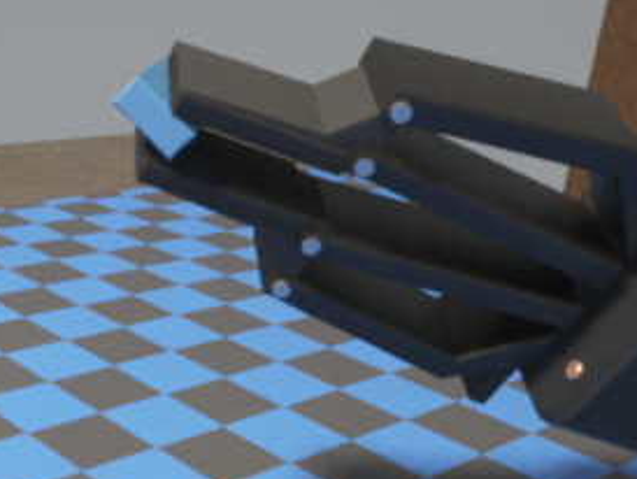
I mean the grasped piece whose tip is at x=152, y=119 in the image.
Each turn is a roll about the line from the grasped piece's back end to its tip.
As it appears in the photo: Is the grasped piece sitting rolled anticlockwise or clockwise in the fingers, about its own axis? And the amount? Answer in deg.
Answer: Clockwise, 16°
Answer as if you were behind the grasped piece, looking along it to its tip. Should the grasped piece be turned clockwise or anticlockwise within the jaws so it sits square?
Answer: Clockwise
